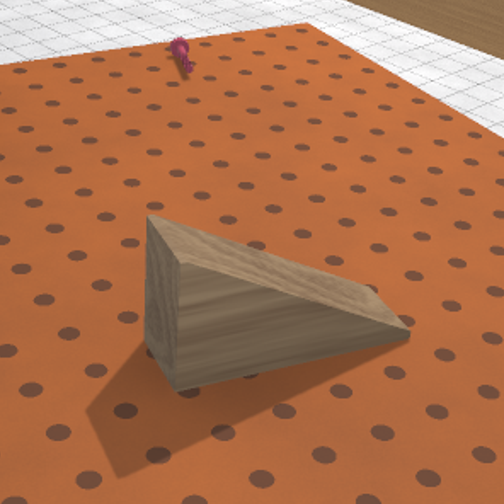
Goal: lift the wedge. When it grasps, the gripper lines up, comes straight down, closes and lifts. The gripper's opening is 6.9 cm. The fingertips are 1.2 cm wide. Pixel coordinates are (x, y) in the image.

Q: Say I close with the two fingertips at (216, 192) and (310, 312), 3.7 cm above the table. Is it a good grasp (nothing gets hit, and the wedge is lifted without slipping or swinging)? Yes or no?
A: No
